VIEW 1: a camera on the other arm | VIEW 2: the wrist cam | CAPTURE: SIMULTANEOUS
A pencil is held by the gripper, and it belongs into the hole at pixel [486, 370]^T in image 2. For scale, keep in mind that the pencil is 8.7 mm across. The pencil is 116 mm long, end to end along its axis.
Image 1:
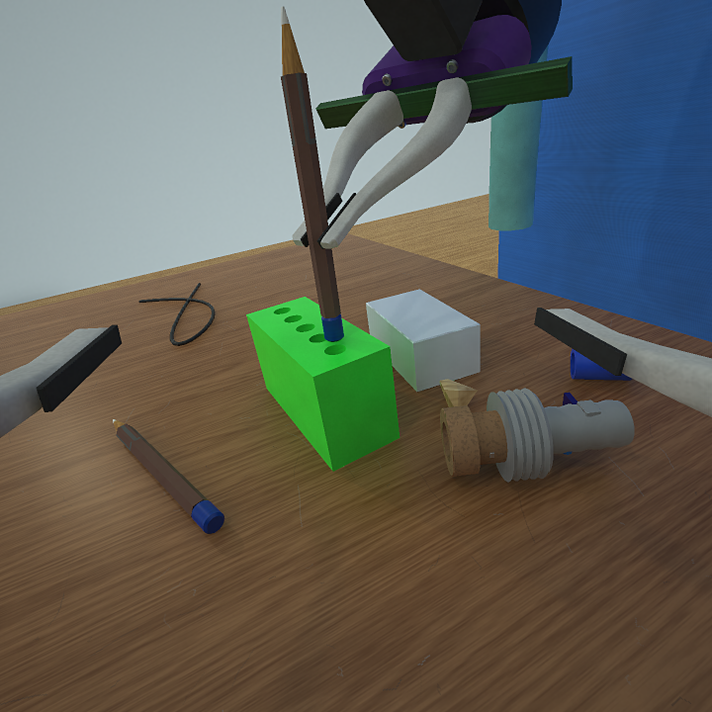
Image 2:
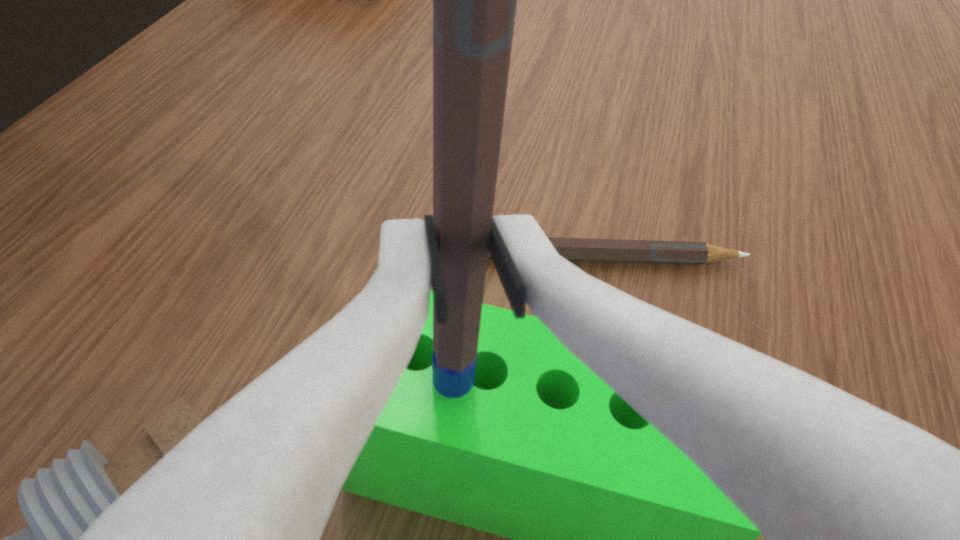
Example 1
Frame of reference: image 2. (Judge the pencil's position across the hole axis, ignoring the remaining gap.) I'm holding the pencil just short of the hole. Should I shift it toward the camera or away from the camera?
I should shift it away from the camera.
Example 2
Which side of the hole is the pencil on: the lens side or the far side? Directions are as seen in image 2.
the lens side
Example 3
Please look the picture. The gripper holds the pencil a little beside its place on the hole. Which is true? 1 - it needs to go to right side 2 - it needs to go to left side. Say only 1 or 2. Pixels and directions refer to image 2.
1
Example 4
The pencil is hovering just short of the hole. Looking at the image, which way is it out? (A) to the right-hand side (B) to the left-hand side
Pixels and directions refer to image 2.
B
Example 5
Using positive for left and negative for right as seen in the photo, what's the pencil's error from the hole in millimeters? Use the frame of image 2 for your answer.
+6.6 mm
